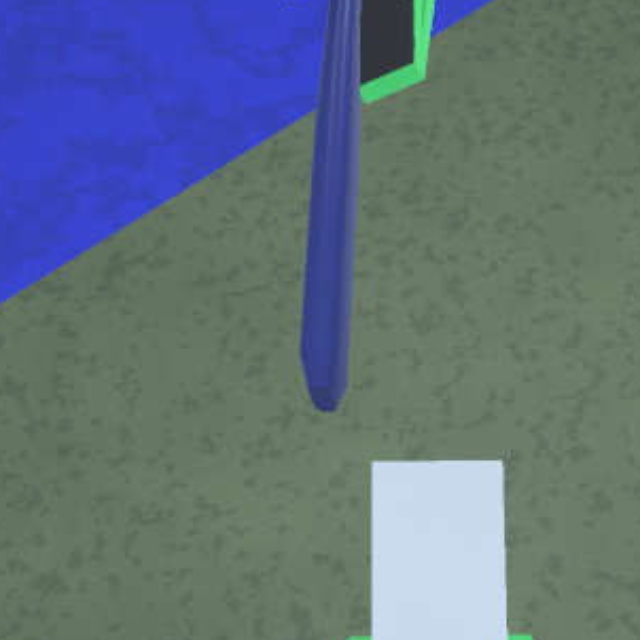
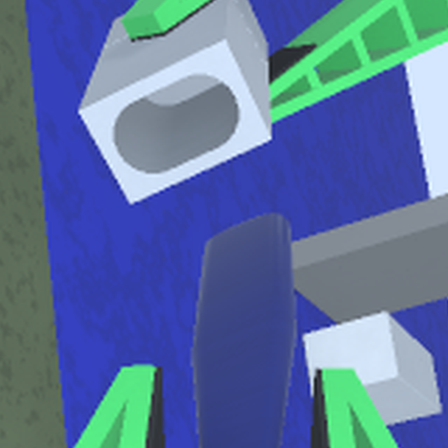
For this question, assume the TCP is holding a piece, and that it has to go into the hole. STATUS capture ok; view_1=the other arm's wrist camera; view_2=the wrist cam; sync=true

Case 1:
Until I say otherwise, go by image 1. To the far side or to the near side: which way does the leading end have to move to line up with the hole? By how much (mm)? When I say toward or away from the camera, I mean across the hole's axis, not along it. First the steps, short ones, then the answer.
Image 1: leading end at (322, 399), hole at (437, 495)
Image 2: leading end at (247, 231), hole at (175, 125)
Let g be the gap along the axis, d the offset away from image 1's camera, and s the offset to the right in image 1
s ≈ -16.5 mm
In image 1 it looks 13.5 mm out along the axis: 0.94 g - 0.34 d - 0.02 s = 13.5
In image 2 it looks 13.6 mm across the axis (right is positive): -0.76 d - 0.65 s = 13.6
Solving: g = 12.6 mm, d = -3.8 mm
Answer: Far side, 3.8 mm
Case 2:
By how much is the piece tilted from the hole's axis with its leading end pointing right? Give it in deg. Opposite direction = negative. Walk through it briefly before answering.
Leading end at (322, 399)
50 mm back along its center line: (341, 83)
If it were straight, that would be at (324, 86)
The difference has a component of 18.1 px right
At about 6.74 px/mm, that's 18.1 / 6.74 = 2.7 mm
Its rear end leans asin(2.7 / 50) = 3° that way, so its leading end points left
Answer: -3
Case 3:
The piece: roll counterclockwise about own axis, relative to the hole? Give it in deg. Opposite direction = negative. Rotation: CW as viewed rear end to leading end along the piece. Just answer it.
-2
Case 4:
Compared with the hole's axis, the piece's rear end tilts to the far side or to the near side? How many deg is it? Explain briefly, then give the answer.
Leading end at (322, 399)
50 mm back along its center line: (341, 83)
If it were straight, that would be at (324, 86)
The difference has a component of 5.0 px to the near side
At about 5.58 px/mm, that's 5.0 / 5.58 = 0.9 mm
Its rear end leans asin(0.9 / 50) = 1° that way, so its leading end points to the far side
Answer: Near side, 1 degree
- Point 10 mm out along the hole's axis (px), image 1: (436, 430)
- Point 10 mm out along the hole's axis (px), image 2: (172, 147)
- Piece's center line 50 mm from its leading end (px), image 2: (242, 384)
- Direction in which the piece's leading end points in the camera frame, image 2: [0.01, -0.53, 0.85]
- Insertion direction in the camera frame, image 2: [0.00, -0.58, 0.82]
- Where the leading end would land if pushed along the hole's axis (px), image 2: (247, 199)
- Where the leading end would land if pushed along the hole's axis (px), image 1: (322, 483)
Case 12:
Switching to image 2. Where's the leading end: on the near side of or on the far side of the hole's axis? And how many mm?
Far side, 11.4 mm
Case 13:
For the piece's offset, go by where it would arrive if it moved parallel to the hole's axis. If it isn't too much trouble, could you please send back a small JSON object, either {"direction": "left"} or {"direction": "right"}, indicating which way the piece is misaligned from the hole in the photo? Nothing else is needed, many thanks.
{"direction": "right"}
